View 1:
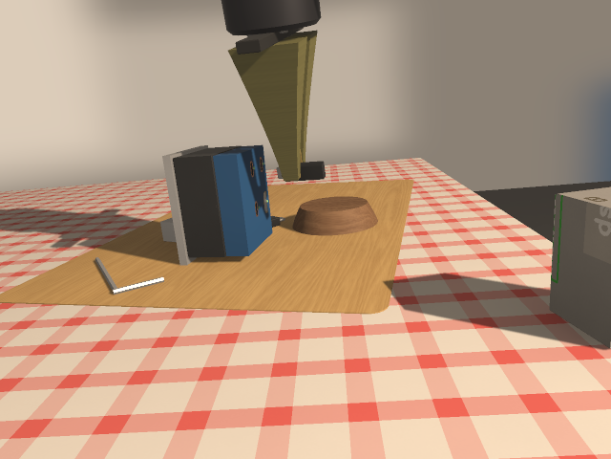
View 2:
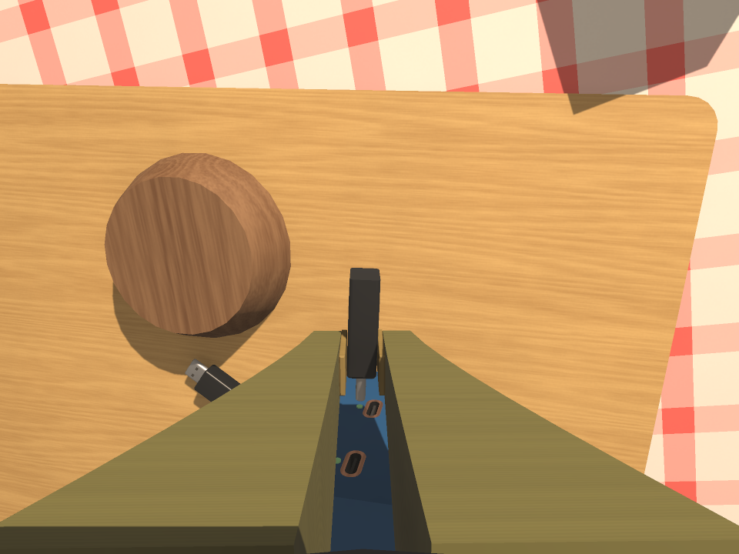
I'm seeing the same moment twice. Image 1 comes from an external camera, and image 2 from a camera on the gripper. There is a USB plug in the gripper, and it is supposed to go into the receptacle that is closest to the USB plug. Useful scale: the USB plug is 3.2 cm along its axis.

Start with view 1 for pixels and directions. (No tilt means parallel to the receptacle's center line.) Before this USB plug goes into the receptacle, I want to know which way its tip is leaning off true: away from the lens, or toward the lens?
Away from the lens
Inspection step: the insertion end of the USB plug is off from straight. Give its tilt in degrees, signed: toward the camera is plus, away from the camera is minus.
-2°
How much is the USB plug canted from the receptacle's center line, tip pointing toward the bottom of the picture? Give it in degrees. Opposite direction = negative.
1
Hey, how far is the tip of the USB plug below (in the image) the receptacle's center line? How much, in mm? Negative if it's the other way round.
3.7
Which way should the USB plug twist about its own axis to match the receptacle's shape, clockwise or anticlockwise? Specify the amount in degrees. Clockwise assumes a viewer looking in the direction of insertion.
Clockwise, 12°
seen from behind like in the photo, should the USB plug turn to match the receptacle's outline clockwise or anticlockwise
clockwise
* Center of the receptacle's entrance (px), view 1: [251, 169]
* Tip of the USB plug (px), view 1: [277, 173]
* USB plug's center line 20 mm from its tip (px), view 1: [305, 171]
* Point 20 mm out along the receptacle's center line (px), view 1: [279, 167]
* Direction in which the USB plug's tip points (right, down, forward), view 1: [-0.96, 0.03, 0.27]
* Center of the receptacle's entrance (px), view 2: [353, 463]
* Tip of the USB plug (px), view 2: [360, 393]
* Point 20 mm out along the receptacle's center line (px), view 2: [353, 394]
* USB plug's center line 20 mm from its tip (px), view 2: [363, 321]
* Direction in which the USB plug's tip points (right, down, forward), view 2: [-0.04, 0.96, 0.28]
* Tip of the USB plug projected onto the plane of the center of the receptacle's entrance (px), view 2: [359, 455]
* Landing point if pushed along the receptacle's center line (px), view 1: [252, 174]
